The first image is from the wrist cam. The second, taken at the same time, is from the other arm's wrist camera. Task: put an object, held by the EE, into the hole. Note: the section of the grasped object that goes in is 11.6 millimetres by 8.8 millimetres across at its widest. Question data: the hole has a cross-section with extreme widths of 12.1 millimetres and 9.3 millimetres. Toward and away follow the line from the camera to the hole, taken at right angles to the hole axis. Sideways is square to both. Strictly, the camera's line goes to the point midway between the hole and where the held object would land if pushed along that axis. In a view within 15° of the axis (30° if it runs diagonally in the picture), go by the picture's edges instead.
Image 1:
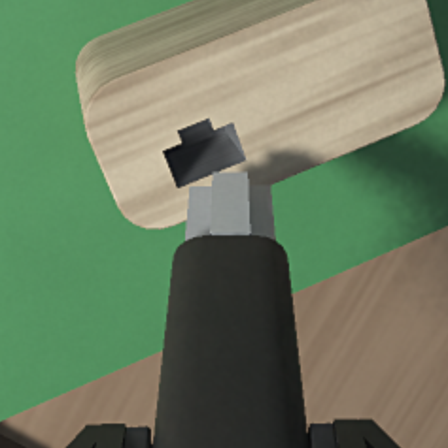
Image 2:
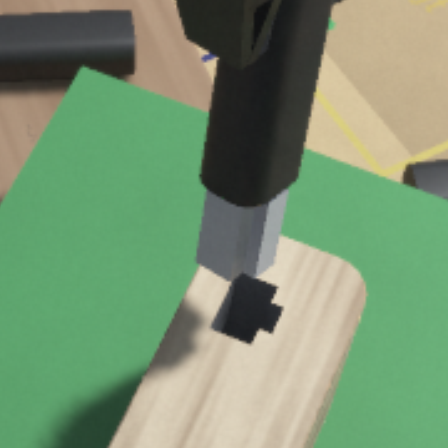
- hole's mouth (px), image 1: (205, 155)
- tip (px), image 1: (230, 204)
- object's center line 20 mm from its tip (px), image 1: (230, 295)
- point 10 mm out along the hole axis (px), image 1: (218, 179)
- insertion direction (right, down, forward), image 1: [-0.23, -0.28, 0.93]
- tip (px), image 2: (235, 255)
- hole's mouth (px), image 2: (244, 307)
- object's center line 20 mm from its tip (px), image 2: (253, 150)
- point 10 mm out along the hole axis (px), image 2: (251, 273)
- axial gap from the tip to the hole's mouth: 13 mm
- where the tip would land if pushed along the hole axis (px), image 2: (226, 300)
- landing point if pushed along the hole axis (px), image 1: (211, 172)

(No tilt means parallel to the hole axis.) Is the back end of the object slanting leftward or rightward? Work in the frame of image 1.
It slants leftward.

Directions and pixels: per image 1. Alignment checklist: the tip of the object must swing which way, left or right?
left

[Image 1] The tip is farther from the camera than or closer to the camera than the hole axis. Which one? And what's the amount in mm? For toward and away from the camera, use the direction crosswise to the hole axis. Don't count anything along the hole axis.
3 mm farther

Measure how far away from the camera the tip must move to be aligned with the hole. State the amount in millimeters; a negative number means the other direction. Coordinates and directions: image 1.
-3

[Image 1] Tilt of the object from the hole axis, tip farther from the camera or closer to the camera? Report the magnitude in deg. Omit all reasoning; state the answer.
2° closer

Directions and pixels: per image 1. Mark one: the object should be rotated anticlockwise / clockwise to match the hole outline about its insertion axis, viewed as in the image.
anticlockwise

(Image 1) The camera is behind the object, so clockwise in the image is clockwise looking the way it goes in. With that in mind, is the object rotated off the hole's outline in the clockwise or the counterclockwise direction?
It's rotated off in the clockwise direction.

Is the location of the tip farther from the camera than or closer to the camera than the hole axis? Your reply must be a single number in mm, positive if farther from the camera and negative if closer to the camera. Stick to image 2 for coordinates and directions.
1

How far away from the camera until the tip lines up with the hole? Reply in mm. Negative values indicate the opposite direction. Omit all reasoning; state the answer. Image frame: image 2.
-1
